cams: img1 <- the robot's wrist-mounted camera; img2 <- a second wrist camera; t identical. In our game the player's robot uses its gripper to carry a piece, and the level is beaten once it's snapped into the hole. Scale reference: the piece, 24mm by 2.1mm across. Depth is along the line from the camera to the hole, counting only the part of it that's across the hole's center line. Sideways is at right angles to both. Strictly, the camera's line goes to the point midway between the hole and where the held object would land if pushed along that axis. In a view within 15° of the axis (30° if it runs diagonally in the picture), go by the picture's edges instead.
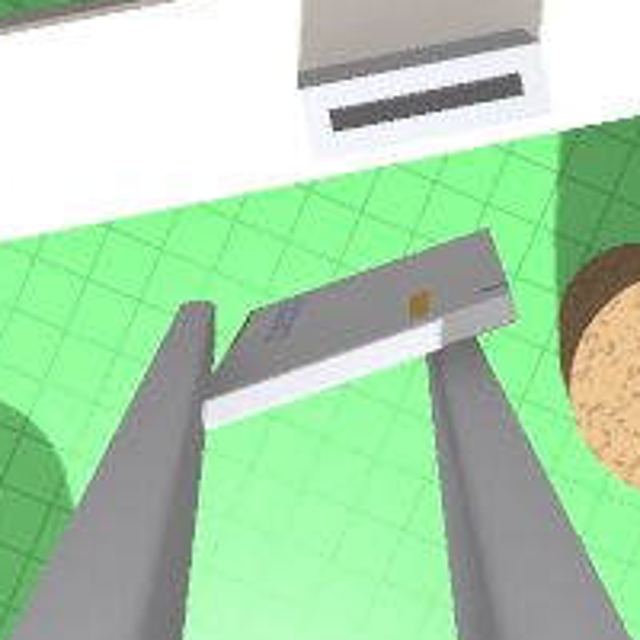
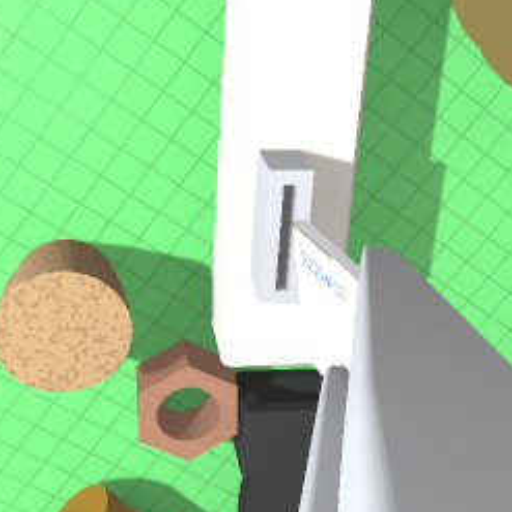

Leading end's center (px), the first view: (373, 279)
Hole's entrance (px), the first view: (426, 102)
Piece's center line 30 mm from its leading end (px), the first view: (358, 355)
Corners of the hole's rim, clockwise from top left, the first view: (328, 109), (520, 71), (524, 94), (332, 132)
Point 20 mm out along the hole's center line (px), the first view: (444, 135)
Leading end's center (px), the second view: (304, 287)
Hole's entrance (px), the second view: (286, 238)
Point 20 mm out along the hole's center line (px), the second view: (306, 281)
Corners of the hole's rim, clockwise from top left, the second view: (283, 184), (297, 184), (288, 290), (275, 290)
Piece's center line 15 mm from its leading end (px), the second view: (341, 327)
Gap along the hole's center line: 44 mm
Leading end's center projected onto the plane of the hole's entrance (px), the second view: (259, 191)
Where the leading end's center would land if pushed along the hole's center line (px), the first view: (351, 169)

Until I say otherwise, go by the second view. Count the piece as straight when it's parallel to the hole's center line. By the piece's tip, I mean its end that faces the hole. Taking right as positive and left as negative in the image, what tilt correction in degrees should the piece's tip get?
9.4°

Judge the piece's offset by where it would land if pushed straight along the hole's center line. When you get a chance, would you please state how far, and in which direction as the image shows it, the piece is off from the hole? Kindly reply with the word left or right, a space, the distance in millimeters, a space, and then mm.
left 1 mm

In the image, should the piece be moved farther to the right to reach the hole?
Yes

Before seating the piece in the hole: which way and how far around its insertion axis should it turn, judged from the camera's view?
clockwise 8.9°

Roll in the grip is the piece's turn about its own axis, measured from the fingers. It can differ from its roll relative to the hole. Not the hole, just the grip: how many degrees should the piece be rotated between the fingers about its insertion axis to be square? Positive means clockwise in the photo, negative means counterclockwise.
19.7°

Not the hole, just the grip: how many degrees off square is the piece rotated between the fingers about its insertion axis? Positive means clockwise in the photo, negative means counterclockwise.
-19.7°

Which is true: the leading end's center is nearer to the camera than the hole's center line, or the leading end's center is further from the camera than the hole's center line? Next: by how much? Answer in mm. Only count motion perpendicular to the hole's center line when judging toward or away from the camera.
Nearer, 13 mm

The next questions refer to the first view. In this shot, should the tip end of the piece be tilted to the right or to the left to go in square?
It should be tilted to the left.

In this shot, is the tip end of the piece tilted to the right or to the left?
It's tilted to the right.
